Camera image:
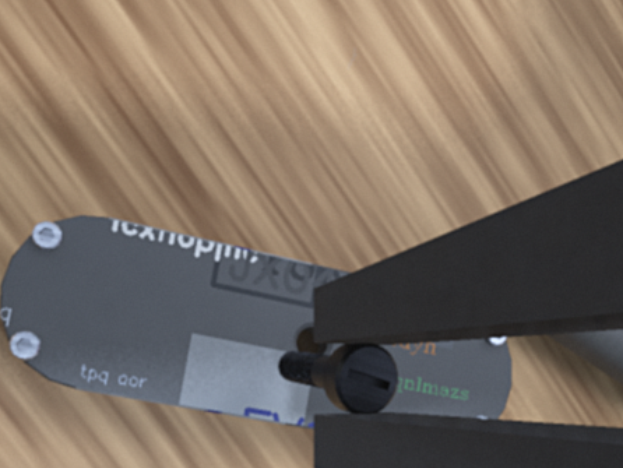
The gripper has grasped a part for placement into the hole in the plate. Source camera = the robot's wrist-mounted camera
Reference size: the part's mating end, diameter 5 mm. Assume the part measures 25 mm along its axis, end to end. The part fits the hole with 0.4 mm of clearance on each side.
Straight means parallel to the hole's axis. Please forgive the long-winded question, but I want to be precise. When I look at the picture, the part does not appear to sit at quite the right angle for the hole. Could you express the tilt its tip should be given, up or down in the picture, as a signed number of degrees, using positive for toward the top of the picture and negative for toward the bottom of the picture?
-7°

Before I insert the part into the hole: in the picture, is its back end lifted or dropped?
Dropped

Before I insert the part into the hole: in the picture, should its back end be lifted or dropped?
Lifted

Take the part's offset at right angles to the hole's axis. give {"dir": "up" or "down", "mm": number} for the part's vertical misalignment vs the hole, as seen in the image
{"dir": "down", "mm": 5}

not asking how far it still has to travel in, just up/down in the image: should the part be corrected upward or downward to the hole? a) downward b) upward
b

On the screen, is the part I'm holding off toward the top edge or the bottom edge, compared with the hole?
bottom

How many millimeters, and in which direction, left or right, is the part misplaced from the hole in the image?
6 mm, left

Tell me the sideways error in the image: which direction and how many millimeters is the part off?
Left, 6 mm

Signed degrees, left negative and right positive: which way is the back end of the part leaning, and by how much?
+12°
